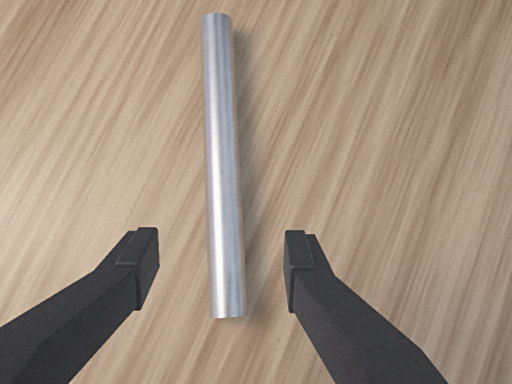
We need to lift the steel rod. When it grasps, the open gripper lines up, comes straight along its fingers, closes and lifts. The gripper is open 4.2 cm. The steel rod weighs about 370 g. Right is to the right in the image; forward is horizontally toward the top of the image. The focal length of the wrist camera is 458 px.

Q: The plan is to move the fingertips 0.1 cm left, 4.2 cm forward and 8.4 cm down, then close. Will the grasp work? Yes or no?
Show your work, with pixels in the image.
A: Open fingertips: (191, 183) and (270, 185)
Their height above the table: 0.7 cm
Way in: clear.
The fingers overlap it by 1.8 cm from their tips.
Width at the pads: 2.0 cm
Once gripped, the pads press on it about 5° from head-on.
Weight: about 370 g
Center of mass: (221, 159)
The pads can hold that.
Answer: Yes

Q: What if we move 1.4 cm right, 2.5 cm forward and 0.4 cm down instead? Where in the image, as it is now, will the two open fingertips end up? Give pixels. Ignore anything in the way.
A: (203, 179) and (320, 181)

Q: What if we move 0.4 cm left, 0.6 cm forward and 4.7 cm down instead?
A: (171, 244) and (267, 246)
